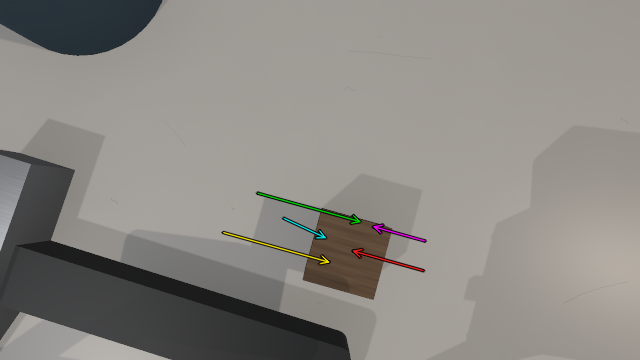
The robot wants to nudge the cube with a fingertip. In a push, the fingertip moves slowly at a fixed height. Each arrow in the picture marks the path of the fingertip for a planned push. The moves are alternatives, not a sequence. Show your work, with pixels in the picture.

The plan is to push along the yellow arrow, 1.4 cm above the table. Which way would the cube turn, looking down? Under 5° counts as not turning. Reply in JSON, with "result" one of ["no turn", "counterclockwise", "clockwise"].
Center of mass: [345, 249]
Path: [223, 232] to [328, 261]
Looking along the push, its line passes 0.8 cm right of the center of mass.
Pushing on the right turns it counterclockwise.
Answer: {"result": "counterclockwise"}

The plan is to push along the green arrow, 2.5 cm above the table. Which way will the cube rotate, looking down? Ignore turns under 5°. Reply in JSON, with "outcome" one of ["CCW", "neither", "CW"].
Center of mass: [345, 249]
Path: [257, 193] to [359, 221]
Looking along the push, its line passes 1.5 cm left of the center of mass.
Pushing on the left turns it clockwise.
Answer: {"outcome": "CW"}
